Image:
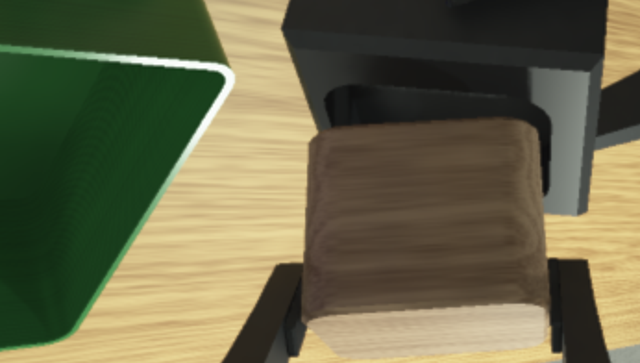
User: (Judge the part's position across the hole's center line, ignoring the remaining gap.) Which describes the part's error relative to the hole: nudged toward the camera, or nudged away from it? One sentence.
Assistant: It's nudged toward the camera.

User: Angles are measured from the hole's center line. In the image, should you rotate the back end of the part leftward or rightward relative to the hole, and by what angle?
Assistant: Leftward, 10°

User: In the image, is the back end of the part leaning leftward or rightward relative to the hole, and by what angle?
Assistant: Rightward, 10°

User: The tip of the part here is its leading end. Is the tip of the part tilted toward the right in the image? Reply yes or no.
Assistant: no

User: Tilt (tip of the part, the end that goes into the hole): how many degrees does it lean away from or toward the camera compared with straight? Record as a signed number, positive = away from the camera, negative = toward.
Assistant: -6°

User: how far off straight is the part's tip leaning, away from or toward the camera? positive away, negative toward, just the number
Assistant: -6°

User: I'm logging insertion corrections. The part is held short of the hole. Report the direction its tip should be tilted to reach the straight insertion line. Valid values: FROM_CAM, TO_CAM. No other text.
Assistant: FROM_CAM

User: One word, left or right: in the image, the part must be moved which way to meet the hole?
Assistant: right
